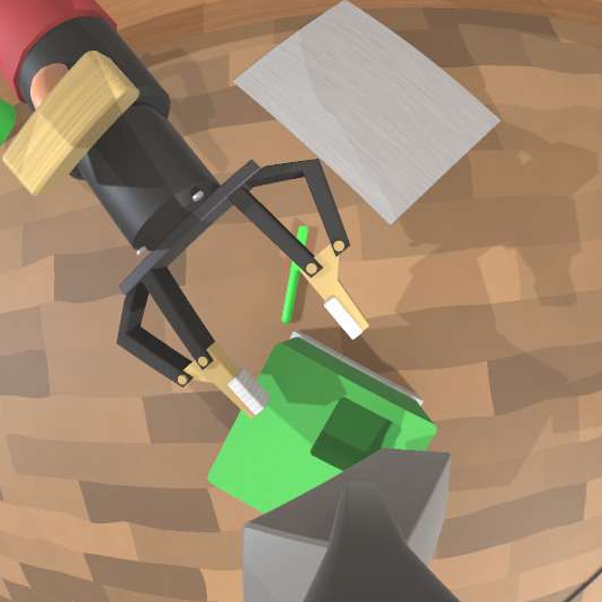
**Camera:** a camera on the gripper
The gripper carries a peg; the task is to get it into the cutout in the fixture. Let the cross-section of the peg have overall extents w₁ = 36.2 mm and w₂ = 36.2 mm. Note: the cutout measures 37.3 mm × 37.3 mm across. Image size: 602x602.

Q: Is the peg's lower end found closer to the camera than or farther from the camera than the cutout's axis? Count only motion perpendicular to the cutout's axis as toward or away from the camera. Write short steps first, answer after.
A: Tip at (413,484), cutout at (355,441)
Gap along the axis ≈ 16.4 mm
Pushed straight in, it lands at (408,472)
Its miss has a component of 41.4 px farther from the camera
Scale that way ≈ 1.69 px/mm
Offset = 41.4 / 1.69 = 24.5 mm
Answer: farther
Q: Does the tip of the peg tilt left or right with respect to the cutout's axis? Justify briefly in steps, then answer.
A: Tip at (413,484)
30 mm back along its center line: (401,500)
If it were straight, that would be at (423,510)
The difference has a component of 19.1 px left
At about 2.3 px/mm, that's 19.1 / 2.3 = 8.3 mm
Its back end leans asin(8.3 / 30) = 16° that way, so its tip points right
Answer: right
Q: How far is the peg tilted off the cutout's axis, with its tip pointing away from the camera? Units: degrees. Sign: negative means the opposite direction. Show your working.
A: Tip at (413,484)
30 mm back along its center line: (401,500)
If it were straight, that would be at (423,510)
The difference has a component of 13.4 px closer to the camera
At about 1.92 px/mm, that's 13.4 / 1.92 = 7.0 mm
Its back end leans asin(7.0 / 30) = 13° that way, so its tip points farther from the camera
Answer: +13
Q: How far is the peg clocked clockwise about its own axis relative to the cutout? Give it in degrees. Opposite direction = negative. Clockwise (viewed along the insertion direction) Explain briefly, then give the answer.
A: Across its tip, its midline runs from (380,480) to (446,486)
Matched to the cutout, that would run from (385,466) to (441,500)
So it's rolled about 27° counterclockwise
Answer: -27
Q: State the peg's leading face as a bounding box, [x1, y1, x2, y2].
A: [378, 449, 449, 517]
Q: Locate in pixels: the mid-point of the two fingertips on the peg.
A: (357,557)
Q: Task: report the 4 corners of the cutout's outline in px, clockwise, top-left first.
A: (341,395), (403,427), (369,483), (308,453)
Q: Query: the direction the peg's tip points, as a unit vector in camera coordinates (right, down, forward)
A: [0.33, 0.20, 0.92]
